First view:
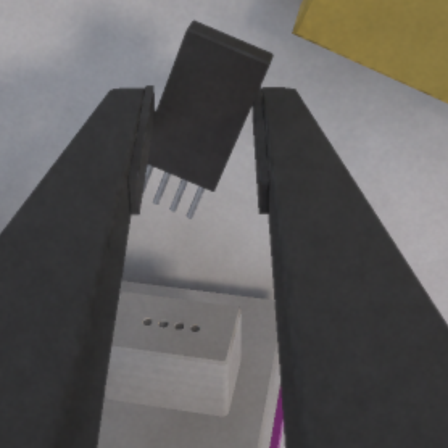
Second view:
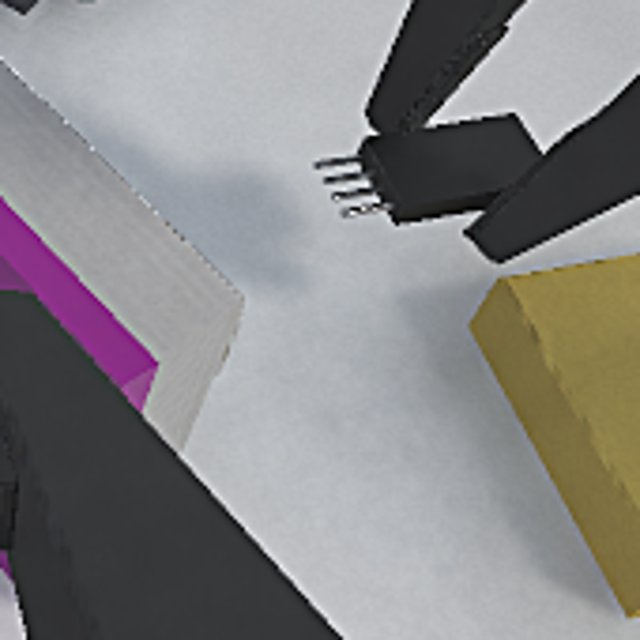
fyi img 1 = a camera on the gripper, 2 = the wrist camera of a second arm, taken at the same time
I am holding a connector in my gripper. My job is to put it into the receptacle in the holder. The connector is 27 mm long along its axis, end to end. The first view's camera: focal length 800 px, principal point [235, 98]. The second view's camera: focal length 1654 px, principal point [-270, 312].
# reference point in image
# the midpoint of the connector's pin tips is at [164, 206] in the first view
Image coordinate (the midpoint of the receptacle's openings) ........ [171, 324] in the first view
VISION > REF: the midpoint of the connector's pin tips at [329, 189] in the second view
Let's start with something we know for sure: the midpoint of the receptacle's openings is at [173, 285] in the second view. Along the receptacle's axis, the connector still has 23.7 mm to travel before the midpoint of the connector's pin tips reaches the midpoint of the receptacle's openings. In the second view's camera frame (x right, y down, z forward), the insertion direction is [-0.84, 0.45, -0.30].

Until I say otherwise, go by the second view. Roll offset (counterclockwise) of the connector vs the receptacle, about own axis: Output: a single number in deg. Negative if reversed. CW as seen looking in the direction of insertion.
0
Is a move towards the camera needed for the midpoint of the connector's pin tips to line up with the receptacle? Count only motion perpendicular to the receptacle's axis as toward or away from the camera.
no
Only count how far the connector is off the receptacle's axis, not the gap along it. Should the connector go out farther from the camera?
Yes
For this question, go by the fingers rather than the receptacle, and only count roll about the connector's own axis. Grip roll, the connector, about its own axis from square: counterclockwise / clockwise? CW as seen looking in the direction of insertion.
clockwise
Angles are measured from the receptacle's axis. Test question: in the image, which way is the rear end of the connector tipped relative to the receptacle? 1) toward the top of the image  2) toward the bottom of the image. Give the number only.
2
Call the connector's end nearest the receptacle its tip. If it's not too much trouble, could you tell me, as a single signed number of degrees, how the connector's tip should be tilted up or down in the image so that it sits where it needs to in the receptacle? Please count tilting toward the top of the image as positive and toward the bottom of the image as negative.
-19°
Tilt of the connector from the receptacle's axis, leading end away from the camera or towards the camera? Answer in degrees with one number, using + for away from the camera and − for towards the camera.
6
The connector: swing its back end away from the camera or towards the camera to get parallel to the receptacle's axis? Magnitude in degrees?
away, 6 deg
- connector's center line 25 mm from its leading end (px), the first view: [225, 54]
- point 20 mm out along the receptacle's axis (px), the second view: [300, 210]
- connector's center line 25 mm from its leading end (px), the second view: [518, 157]
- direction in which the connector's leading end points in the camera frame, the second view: [-0.97, 0.16, -0.15]
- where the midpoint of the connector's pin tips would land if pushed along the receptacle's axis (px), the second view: [178, 277]
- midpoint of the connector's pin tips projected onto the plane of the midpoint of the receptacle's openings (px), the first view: [170, 333]
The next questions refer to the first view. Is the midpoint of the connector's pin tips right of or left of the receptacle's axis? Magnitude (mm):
0 mm
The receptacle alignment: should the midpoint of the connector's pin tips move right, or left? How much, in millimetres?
0 mm
